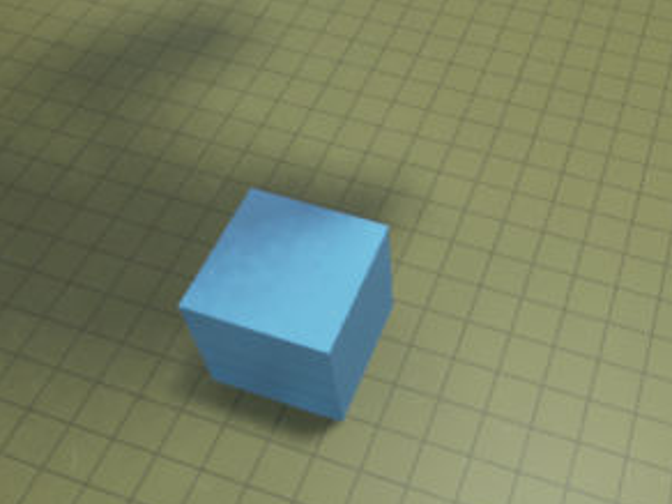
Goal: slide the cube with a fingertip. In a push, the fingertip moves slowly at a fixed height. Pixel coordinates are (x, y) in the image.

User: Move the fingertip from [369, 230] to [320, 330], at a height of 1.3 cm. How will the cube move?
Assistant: It slides, and turns clockwise by about 15° (seen from above).
